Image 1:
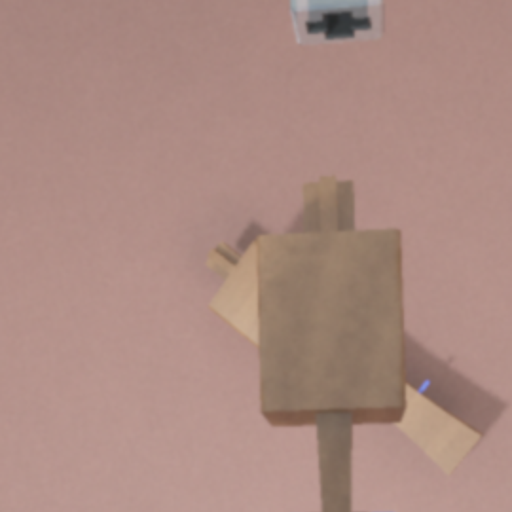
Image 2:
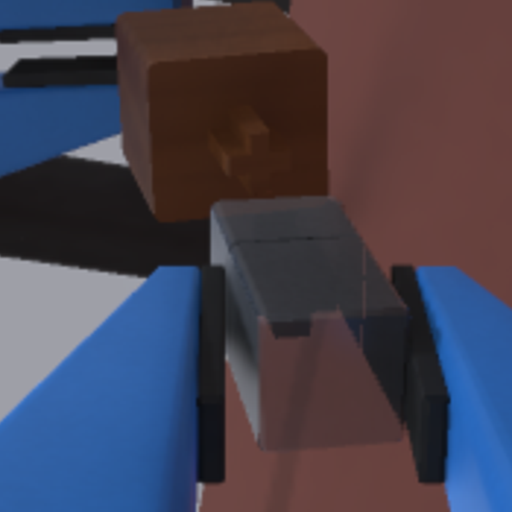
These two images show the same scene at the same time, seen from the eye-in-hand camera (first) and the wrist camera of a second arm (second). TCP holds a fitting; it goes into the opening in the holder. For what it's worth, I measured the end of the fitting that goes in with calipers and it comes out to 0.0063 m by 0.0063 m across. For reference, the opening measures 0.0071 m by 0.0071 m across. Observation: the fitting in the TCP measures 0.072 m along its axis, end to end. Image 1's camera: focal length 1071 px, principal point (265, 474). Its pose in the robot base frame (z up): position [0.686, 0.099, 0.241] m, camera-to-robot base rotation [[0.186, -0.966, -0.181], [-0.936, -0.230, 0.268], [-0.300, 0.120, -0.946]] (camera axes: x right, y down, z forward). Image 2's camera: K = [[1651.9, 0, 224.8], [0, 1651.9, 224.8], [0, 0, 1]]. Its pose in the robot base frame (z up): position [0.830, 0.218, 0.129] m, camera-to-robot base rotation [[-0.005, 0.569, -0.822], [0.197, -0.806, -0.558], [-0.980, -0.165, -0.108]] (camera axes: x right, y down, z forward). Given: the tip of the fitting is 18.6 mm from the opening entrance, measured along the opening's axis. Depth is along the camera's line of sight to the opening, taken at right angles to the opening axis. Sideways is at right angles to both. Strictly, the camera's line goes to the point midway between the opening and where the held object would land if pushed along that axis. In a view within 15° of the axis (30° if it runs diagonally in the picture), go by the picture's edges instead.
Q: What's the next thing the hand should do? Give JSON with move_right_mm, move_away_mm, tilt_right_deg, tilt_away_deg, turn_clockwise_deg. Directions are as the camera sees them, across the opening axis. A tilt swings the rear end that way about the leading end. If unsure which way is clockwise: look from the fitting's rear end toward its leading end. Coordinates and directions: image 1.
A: {"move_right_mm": 1.8, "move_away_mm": -2.1, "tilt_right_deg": 0, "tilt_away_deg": 3, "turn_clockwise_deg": -2}
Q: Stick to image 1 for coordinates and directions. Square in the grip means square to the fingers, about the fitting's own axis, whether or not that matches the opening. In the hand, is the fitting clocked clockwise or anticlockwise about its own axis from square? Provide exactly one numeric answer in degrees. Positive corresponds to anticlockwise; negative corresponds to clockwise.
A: 4
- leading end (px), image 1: (328, 184)
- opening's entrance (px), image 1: (338, 25)
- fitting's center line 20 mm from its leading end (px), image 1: (332, 344)
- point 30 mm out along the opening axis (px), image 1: (345, 272)
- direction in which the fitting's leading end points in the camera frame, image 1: [-0.02, -1.00, 0.06]
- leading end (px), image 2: (260, 163)
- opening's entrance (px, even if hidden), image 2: (274, 256)
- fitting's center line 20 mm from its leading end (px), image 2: (216, 103)
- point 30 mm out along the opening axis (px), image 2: (220, 146)
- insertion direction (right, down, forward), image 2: [0.15, 0.36, -0.92]
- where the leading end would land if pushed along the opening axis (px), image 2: (298, 234)
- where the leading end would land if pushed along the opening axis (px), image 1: (323, 33)
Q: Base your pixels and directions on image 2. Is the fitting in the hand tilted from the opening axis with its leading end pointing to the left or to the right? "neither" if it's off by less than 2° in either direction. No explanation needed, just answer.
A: right
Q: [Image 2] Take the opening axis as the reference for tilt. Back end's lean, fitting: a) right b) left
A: b
